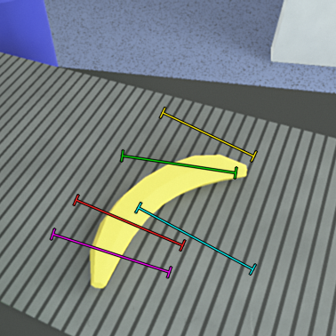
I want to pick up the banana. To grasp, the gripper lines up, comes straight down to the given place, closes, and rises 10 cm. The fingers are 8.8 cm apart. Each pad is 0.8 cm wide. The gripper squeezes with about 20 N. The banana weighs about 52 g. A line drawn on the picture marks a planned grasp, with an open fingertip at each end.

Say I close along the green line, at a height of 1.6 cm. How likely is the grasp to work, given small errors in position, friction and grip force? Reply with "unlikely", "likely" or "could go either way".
unlikely
